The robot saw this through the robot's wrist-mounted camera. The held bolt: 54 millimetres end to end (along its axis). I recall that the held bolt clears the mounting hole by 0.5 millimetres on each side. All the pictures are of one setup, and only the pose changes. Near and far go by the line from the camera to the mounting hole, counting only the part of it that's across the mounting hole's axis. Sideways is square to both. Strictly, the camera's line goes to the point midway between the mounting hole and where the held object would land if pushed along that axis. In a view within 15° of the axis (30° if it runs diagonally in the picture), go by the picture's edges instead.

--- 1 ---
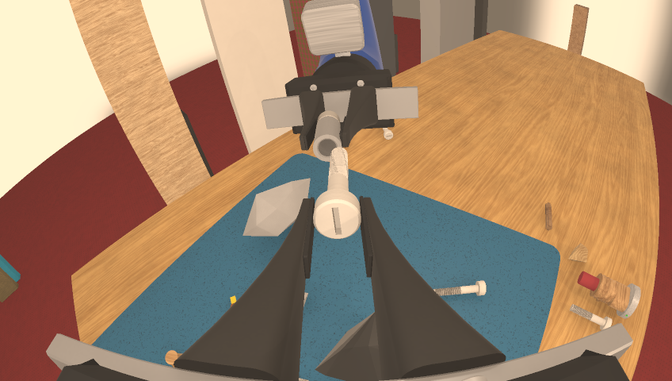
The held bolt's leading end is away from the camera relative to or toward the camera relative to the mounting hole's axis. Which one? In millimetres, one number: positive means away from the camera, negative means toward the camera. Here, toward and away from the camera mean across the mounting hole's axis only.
0.3
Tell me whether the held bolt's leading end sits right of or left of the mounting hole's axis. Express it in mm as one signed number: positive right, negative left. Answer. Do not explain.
5.6

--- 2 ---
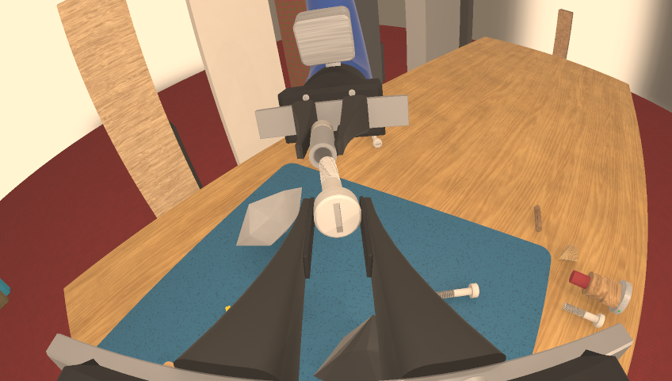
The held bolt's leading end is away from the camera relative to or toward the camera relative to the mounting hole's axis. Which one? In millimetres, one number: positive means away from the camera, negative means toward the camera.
0.2
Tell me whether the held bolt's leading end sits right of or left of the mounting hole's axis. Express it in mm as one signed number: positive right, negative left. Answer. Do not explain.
1.9

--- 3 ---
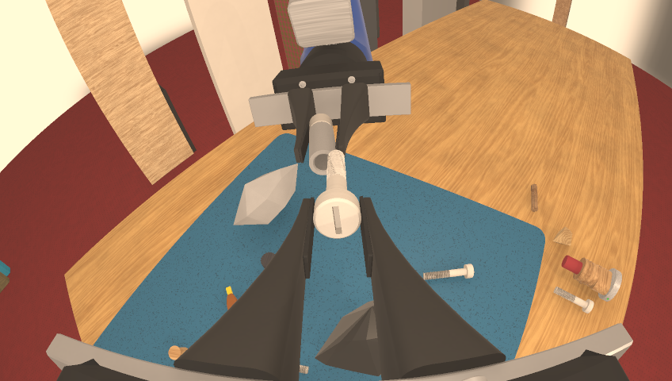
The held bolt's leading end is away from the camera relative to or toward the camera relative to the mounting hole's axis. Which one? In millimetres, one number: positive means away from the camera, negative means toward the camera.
-3.3
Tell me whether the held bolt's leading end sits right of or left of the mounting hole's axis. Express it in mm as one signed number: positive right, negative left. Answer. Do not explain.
6.1

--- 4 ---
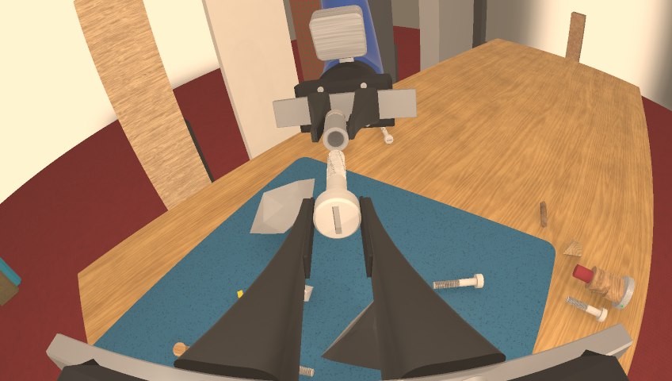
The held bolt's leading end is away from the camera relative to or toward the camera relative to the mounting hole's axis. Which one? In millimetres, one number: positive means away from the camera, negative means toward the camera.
0.0
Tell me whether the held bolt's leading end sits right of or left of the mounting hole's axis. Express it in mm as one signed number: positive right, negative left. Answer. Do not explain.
0.0

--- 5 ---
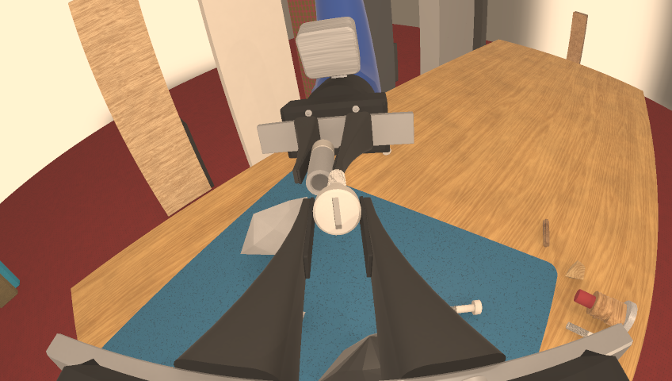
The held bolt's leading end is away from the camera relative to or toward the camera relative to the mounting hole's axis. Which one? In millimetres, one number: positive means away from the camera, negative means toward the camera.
-4.1
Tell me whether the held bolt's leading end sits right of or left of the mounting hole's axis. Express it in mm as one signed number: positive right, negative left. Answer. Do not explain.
7.9

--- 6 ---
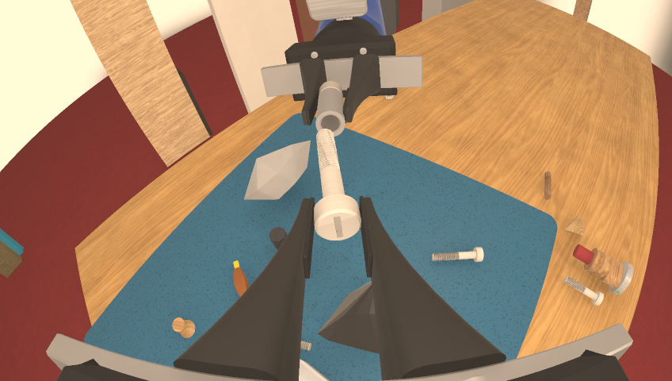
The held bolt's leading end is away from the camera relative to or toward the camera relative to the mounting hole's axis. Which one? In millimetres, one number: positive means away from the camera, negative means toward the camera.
0.5
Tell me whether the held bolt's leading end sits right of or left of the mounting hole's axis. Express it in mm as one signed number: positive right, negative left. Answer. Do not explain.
-2.5

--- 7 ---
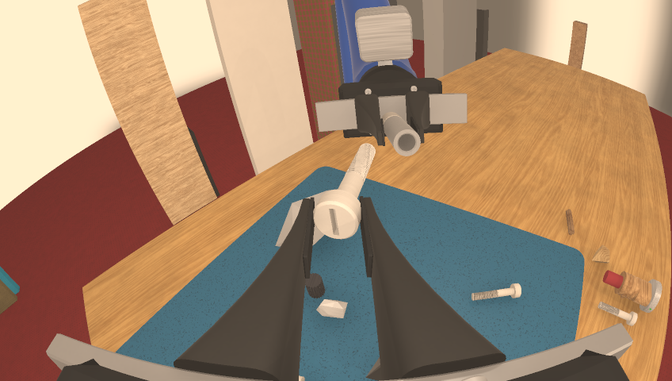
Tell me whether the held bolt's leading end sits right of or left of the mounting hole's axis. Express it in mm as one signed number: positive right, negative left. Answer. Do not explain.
-18.6

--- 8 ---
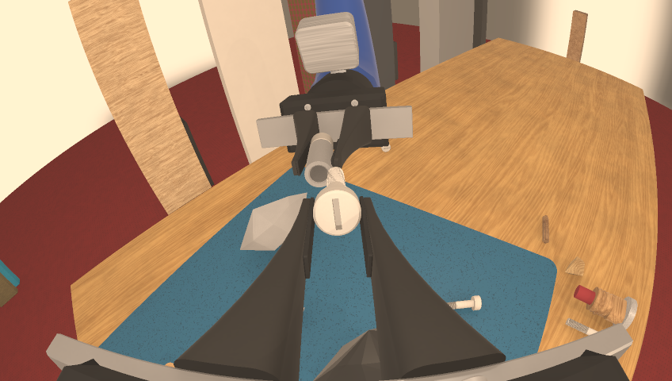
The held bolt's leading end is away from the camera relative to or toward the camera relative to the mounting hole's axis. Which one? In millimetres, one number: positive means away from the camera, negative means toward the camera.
-1.9
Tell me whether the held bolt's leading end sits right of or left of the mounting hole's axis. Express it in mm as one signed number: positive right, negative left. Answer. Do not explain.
8.1
